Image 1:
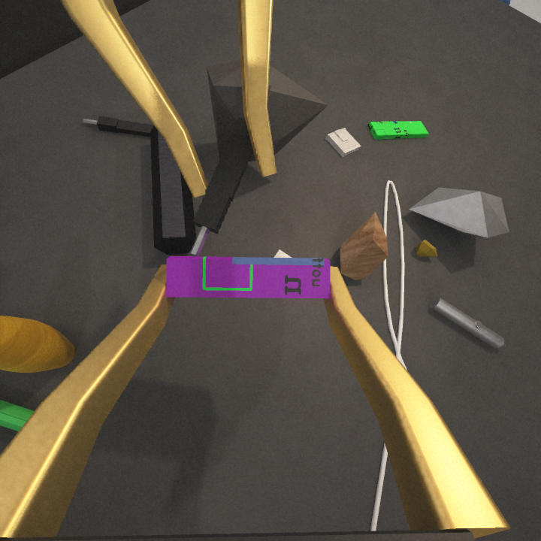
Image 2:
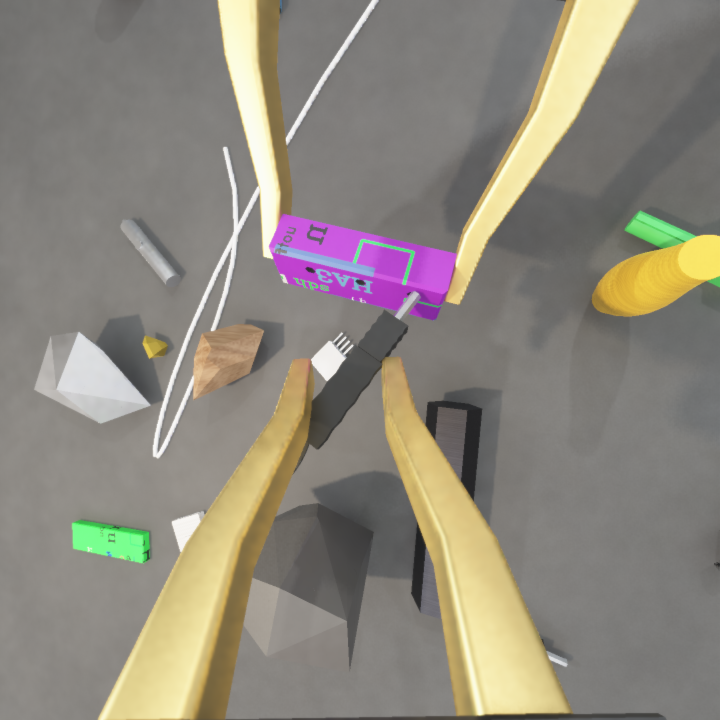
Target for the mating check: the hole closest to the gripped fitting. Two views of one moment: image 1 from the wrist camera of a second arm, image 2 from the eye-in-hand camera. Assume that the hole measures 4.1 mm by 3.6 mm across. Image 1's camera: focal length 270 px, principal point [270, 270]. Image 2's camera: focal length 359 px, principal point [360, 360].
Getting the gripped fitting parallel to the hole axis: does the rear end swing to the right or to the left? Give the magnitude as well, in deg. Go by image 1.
22° left

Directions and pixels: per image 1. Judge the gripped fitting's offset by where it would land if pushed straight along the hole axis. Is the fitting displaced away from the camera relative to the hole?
No

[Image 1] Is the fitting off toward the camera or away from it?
toward

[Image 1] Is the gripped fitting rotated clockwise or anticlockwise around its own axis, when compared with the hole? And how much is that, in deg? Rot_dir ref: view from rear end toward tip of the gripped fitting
Can't tell exactly from this view: probably between 30° clockwise and 10° anticlockwise. A closer look or another angle would help.

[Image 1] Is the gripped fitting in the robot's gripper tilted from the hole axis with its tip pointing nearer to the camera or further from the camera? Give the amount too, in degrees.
1° nearer
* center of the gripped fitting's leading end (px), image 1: [194, 254]
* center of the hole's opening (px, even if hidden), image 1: [199, 257]
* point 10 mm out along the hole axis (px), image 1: [199, 232]
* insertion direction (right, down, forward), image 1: [-0.01, 1.00, 0.01]
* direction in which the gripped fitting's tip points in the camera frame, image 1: [-0.36, 0.93, -0.11]
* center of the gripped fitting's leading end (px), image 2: [416, 294]
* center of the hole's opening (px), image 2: [412, 295]
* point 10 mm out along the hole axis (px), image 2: [405, 320]
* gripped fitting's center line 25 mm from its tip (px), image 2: [373, 351]
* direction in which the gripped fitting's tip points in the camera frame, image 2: [0.60, -0.78, 0.15]
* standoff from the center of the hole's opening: 0.8 mm
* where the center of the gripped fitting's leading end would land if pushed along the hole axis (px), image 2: [417, 292]
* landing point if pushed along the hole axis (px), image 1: [194, 256]
